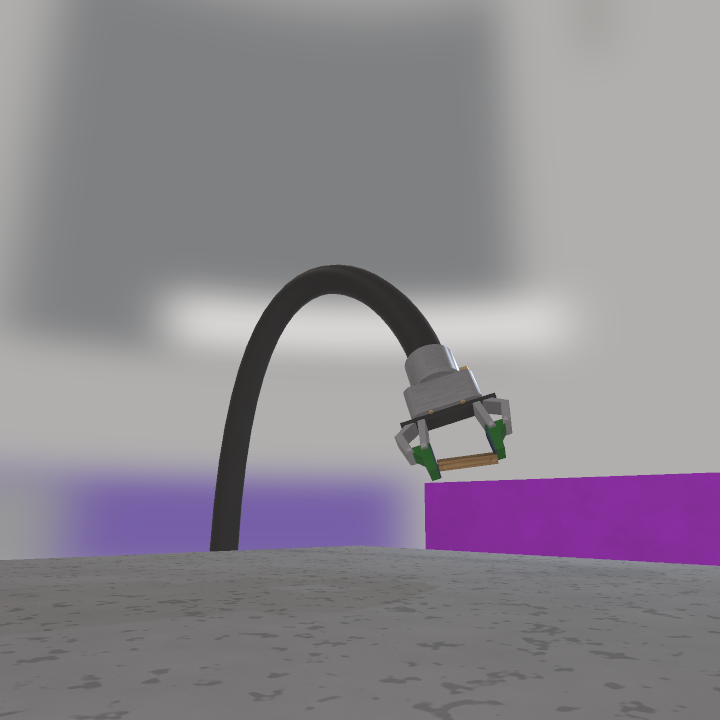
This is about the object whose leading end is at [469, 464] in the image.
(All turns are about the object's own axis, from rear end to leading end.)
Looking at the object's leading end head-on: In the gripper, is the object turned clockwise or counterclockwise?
Clockwise
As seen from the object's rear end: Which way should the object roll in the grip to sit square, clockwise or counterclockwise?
Clockwise
